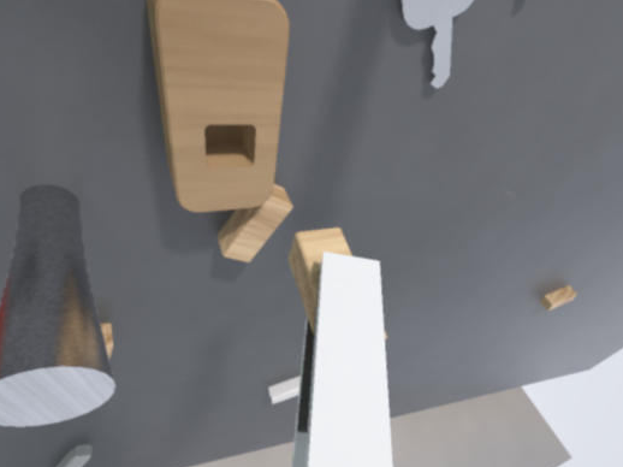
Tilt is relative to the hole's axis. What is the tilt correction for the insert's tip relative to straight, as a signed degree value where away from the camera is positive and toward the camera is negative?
+8°

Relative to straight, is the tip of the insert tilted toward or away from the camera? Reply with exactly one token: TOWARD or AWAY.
TOWARD

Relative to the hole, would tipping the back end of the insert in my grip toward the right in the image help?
Yes

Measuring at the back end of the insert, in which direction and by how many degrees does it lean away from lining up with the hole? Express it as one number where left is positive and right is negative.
+5°

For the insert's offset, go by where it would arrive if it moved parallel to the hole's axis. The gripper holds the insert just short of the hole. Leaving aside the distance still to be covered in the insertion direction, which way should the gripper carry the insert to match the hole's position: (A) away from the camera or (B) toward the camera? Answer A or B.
B

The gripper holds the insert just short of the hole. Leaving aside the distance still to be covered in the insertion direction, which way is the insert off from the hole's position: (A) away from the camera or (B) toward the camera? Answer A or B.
A

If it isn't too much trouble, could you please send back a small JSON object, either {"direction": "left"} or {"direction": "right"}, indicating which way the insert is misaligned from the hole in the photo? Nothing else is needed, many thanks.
{"direction": "right"}
